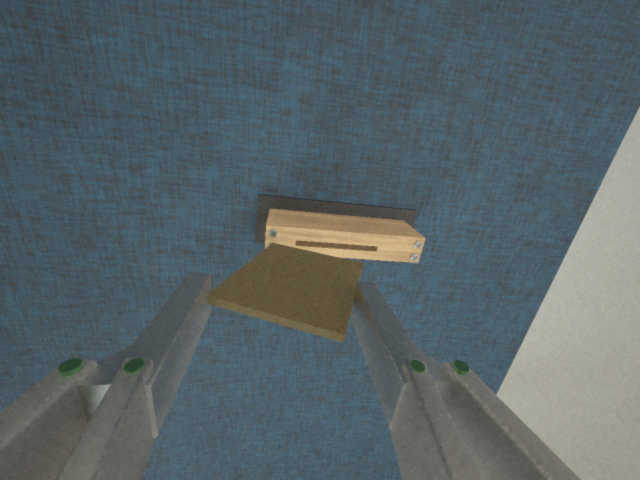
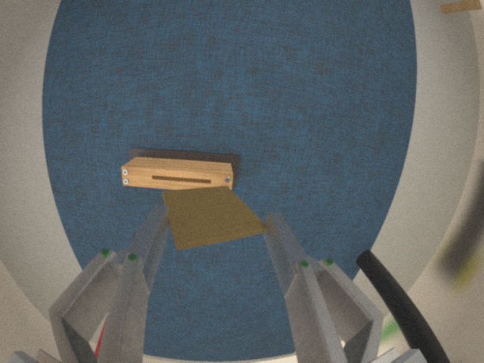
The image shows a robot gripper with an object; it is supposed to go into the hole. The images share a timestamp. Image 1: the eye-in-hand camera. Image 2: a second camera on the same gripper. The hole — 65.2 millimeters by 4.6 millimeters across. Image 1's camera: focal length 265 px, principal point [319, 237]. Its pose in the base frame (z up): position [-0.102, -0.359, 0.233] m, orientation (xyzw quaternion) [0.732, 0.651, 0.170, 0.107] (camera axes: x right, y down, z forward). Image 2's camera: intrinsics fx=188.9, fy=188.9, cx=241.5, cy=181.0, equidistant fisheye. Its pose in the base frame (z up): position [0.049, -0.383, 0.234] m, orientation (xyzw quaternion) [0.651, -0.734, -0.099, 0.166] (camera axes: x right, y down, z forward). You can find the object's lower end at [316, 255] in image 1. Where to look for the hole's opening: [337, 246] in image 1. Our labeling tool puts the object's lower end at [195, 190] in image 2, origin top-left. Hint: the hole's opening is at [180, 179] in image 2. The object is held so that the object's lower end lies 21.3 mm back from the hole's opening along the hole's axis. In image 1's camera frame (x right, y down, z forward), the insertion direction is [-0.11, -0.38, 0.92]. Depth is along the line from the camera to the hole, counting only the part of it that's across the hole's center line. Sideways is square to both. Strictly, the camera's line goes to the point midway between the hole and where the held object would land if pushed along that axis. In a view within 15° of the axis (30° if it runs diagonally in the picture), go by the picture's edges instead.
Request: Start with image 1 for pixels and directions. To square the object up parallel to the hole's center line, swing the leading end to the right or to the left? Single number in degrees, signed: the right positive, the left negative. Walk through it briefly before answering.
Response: Leading end at [316, 255]
50 mm back along its center line: [291, 290]
If it were straight, that would be at [325, 297]
The difference has a component of 30.9 px to the left
At about 1.92 px/mm, that's 30.9 / 1.92 = 16.1 mm
Its rear end leans asin(16.1 / 50) = 19° that way, so its leading end points to the right
Answer: -19
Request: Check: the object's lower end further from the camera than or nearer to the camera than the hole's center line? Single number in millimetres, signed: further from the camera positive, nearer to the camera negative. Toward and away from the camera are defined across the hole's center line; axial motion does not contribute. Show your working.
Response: Image 1: leading end at [316, 255], hole at [337, 246]
Image 2: leading end at [195, 190], hole at [180, 179]
Let g be the gap along the axis, d the offset away from image 1's camera, and s the offset to the right in image 1
s ≈ -16.7 mm
In image 1 it looks 0.1 mm out along the axis: 0.44 g + 0.89 d + 0.08 s = 0.1
In image 2 it looks 2.1 mm out along the axis: 0.4 g - 0.6 d + 0.7 s = 2.1
Solving: g = 21.2 mm, d = -8.9 mm
Answer: -8.9
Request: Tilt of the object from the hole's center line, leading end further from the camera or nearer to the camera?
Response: Further
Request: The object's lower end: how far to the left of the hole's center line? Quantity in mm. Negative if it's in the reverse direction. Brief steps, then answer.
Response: Leading end at [316, 255], hole at [337, 246]
Gap along the axis ≈ 21.3 mm
Pushed straight in, it lands at [313, 242]
Its miss has a component of 21.6 px to the left
Scale that way ≈ 1.29 px/mm
Offset = 21.6 / 1.29 = 16.7 mm
Answer: 16.7
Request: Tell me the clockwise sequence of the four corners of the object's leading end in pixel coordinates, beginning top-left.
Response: [273, 242], [363, 262], [362, 268], [272, 248]
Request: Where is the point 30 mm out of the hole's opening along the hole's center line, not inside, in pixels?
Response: [345, 264]
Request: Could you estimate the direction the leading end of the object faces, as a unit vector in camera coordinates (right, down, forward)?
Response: [0.25, -0.31, 0.92]
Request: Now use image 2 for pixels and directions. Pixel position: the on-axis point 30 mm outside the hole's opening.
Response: [174, 191]
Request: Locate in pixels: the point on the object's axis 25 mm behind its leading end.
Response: [203, 202]
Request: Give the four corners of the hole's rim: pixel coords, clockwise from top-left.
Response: [151, 175], [211, 179], [210, 183], [152, 179]
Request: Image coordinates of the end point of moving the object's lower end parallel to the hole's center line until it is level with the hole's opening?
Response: [198, 181]
